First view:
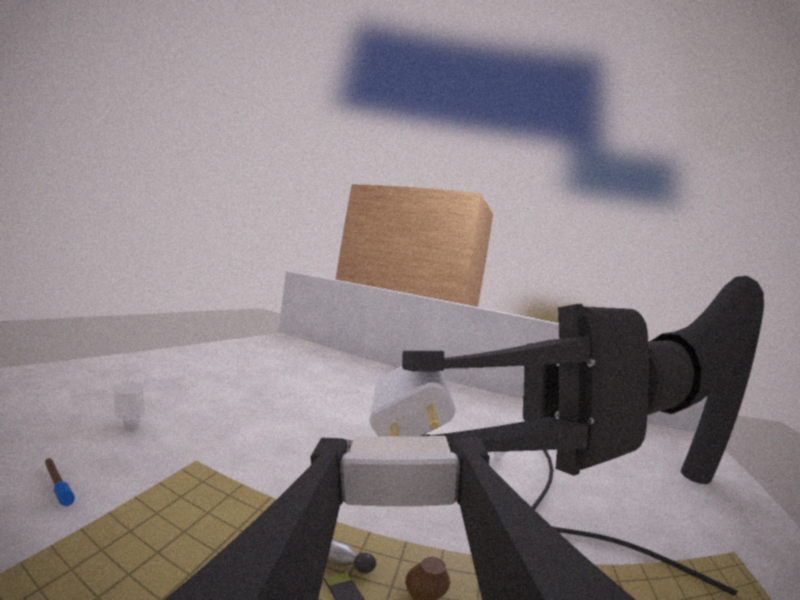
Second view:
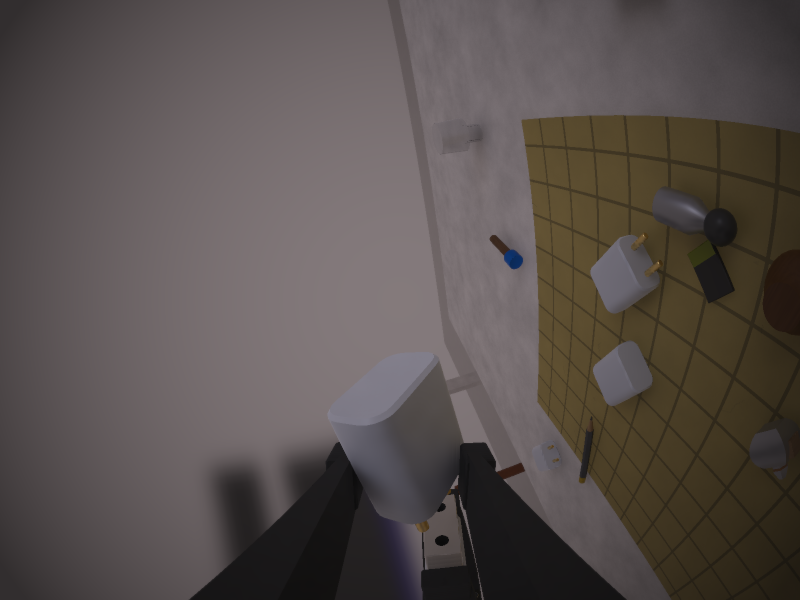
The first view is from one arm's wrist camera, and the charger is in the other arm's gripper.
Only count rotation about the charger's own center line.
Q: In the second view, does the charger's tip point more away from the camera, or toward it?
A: Away

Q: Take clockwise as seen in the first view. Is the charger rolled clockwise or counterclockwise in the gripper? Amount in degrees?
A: Counterclockwise, 29.8 deg
